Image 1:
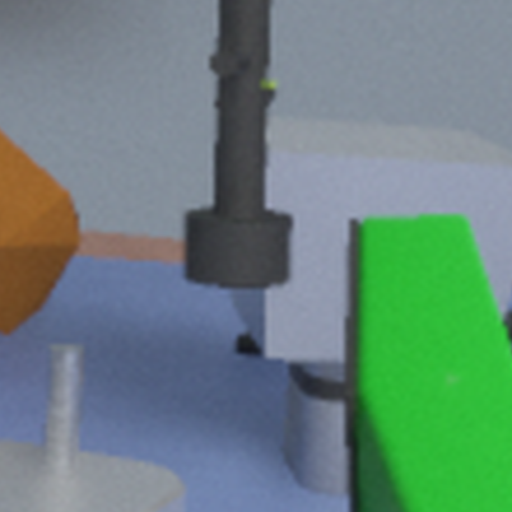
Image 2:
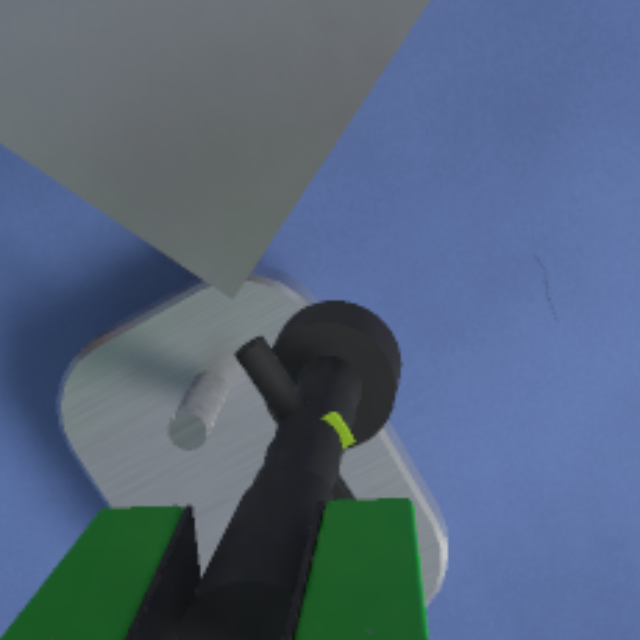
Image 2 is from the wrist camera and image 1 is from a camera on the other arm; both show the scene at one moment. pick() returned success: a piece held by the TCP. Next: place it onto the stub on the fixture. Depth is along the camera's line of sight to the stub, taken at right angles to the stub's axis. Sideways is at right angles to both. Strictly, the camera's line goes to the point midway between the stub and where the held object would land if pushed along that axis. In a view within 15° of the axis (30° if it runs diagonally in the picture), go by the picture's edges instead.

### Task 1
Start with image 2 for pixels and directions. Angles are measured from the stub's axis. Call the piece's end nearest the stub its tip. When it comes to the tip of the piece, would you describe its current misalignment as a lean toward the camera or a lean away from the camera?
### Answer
Toward

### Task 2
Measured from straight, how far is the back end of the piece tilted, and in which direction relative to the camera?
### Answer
2°, away from the camera

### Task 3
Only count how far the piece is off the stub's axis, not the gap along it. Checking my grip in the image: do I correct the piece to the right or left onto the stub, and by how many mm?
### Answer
Left, 14 mm

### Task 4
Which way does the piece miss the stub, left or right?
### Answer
right

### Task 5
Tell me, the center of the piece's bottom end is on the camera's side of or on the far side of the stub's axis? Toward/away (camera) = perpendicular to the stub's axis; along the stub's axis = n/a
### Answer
Camera's side

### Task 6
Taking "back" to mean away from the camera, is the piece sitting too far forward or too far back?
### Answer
too far forward
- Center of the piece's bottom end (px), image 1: (236, 279)
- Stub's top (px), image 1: (67, 348)
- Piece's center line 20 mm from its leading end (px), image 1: (240, 142)
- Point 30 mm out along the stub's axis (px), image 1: (78, 149)
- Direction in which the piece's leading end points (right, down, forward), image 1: [-0.04, 0.98, 0.20]
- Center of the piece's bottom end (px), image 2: (337, 362)
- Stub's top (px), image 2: (187, 431)
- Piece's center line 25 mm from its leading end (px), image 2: (312, 434)
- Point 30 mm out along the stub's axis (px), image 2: (144, 514)
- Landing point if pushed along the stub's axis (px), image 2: (345, 333)
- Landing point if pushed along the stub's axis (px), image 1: (230, 369)

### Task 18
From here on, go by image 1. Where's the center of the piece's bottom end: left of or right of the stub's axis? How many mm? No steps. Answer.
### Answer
24 mm right

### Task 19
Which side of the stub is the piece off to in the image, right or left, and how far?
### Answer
Right, 24 mm

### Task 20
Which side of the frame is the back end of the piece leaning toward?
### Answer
Left

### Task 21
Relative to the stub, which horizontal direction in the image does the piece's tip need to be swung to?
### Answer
Left
